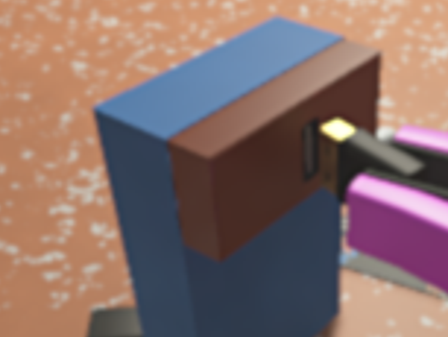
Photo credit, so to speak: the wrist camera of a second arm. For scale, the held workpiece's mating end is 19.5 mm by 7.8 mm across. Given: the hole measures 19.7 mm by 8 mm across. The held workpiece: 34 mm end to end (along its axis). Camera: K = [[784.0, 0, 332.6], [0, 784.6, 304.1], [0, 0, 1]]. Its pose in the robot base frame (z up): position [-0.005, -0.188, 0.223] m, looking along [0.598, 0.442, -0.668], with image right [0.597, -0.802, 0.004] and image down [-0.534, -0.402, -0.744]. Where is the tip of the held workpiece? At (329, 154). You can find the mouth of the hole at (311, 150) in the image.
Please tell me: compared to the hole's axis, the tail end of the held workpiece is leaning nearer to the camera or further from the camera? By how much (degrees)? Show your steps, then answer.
If it were straight, the held workpiece would be seen about 59° from end-on
It's seen about 50° from end-on
Its tail end leans 59 - 50 = 9° nearer to the camera, so its leading end points further from the camera
So: Nearer, 9°

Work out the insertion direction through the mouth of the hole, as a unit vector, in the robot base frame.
[-0.01, 1.00, 0.00]

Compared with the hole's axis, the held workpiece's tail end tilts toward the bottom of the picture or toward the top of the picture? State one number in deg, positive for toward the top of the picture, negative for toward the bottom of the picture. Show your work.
Leading end at (329, 154)
10 mm back along its center line: (352, 168)
If it were straight, that would be at (357, 165)
The difference has a component of 4.6 px toward the bottom of the picture
At about 3.56 px/mm, that's 4.6 / 3.56 = 1.3 mm
Its tail end leans asin(1.3 / 10) = 7° that way, so its leading end points toward the top of the picture
So: -7

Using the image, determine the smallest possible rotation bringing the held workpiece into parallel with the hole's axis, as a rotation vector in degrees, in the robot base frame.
[0, 0, 12]

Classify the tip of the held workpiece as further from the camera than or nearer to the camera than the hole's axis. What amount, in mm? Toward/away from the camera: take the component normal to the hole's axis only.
Nearer, 0.8 mm

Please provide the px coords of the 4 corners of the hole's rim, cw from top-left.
(301, 126), (318, 115), (319, 173), (303, 184)

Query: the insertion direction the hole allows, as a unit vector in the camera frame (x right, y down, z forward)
[-0.81, -0.40, 0.44]

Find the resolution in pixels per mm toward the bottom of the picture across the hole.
3.4

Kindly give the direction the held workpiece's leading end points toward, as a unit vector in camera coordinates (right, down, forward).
[-0.67, -0.50, 0.55]

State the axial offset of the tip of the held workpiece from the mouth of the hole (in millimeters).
6.9 mm

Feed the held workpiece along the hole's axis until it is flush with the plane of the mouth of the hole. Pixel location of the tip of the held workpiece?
(310, 147)
